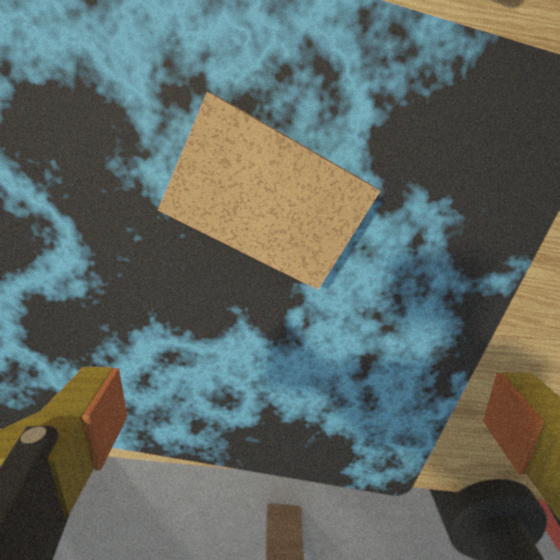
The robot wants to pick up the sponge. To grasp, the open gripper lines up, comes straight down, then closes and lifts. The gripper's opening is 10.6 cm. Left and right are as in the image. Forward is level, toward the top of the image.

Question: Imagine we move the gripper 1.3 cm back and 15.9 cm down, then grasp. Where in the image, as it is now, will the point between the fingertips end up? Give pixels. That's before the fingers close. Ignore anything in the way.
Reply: [290, 255]

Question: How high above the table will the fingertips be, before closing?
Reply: 0.8 cm

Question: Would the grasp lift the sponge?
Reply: No.

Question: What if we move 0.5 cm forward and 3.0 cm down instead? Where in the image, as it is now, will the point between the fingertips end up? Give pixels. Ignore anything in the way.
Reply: [301, 327]

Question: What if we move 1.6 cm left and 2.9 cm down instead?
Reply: [257, 341]

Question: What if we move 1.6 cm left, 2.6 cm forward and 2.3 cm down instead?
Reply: [255, 282]

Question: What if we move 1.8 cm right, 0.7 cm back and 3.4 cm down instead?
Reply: [348, 349]
